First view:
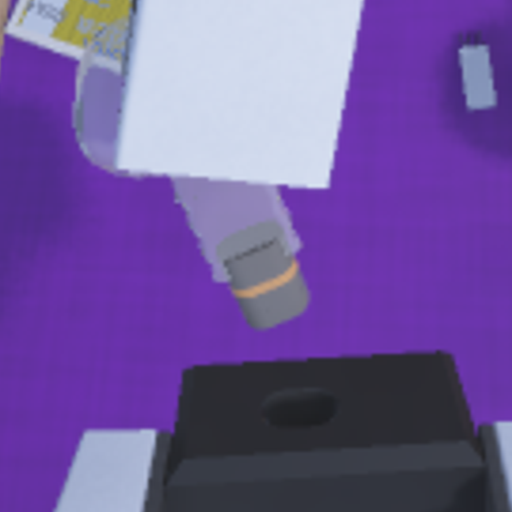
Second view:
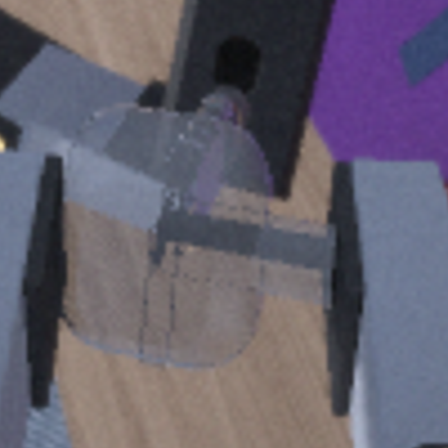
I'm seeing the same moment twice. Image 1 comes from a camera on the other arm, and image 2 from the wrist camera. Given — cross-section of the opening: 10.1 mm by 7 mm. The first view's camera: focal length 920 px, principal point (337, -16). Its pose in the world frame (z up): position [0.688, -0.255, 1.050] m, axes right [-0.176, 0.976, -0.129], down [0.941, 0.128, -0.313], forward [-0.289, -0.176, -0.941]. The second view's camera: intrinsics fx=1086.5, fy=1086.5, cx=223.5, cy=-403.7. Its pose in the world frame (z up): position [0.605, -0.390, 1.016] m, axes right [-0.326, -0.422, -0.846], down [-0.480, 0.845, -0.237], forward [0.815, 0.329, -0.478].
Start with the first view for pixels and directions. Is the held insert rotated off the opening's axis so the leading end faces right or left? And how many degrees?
Right, 16.8 degrees
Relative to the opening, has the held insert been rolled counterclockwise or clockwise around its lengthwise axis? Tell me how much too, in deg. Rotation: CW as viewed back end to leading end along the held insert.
Counterclockwise, 8.6 degrees
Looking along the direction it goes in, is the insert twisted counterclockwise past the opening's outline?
Yes.
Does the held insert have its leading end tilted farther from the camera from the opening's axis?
Yes
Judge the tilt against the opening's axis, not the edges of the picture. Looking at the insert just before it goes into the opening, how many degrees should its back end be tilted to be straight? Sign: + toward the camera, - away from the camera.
-8.4°
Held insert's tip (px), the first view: (278, 308)
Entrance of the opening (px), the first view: (300, 407)
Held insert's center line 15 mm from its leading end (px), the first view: (239, 219)
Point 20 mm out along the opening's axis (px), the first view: (296, 274)
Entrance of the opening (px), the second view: (237, 67)
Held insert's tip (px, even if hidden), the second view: (227, 118)
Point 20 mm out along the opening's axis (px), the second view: (221, 157)
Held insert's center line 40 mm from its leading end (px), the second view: (152, 249)
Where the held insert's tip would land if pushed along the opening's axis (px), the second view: (239, 53)
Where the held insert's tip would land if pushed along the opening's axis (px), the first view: (282, 409)
